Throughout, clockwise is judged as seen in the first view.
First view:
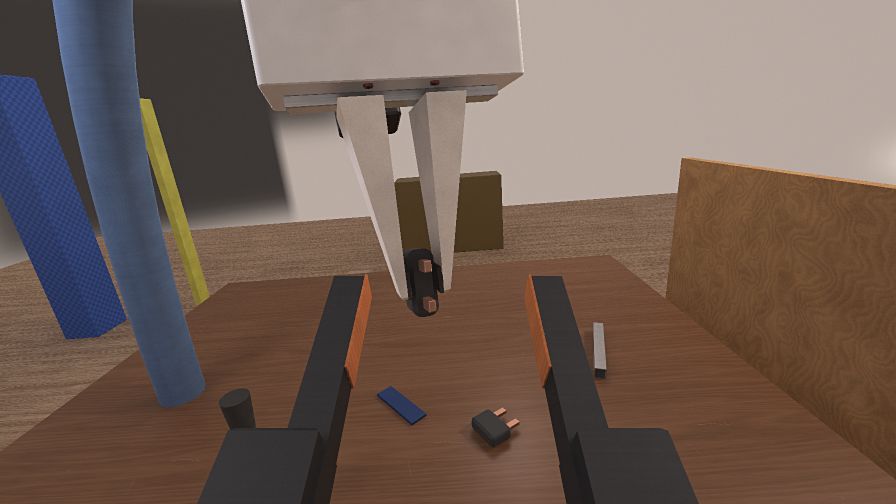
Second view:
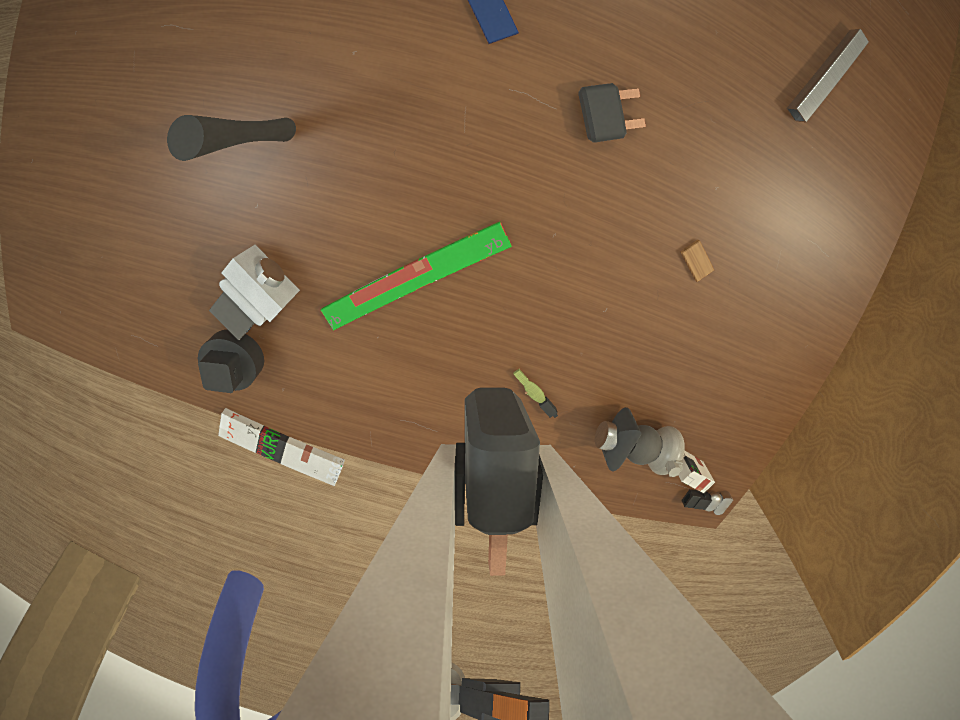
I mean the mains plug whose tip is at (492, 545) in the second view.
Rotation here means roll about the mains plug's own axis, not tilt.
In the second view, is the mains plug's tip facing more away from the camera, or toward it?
away
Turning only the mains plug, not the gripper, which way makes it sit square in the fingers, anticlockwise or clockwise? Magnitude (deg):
anticlockwise, 2°
